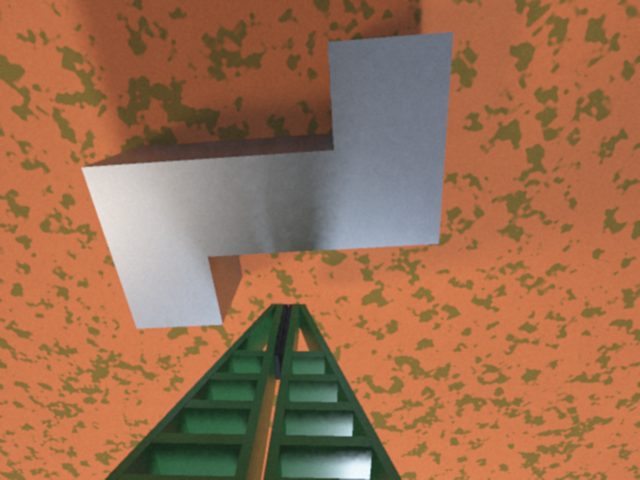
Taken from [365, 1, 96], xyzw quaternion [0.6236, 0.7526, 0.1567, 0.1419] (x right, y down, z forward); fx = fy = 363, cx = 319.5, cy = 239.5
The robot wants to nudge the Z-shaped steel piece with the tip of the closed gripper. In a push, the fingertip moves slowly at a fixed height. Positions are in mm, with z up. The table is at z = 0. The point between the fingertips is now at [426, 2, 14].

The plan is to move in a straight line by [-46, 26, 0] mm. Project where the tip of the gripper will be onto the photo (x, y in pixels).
[431, 169]

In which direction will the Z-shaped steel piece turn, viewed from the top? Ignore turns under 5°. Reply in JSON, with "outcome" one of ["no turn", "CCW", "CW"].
{"outcome": "CCW"}
